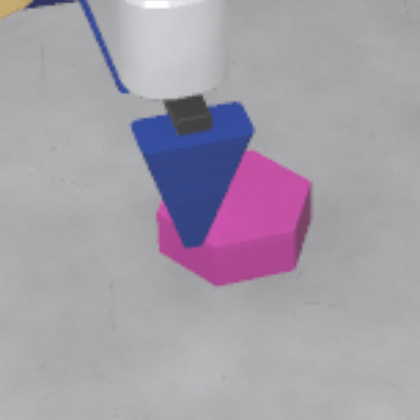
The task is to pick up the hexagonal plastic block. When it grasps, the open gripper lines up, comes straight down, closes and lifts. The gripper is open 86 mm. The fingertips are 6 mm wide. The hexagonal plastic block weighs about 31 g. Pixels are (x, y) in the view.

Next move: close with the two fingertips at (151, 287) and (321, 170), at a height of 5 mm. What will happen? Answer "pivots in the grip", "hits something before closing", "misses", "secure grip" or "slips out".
secure grip
